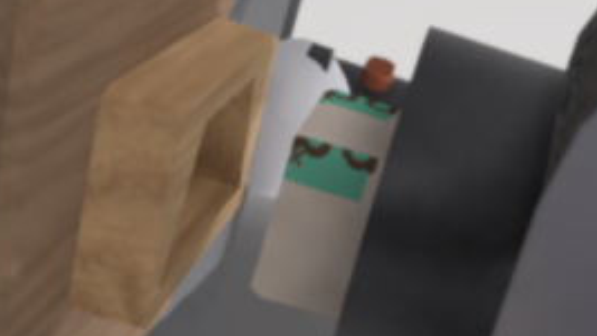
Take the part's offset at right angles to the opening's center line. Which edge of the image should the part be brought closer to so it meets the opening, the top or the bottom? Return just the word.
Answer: bottom
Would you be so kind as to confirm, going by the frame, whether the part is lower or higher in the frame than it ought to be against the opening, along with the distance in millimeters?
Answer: Higher, 2.1 mm
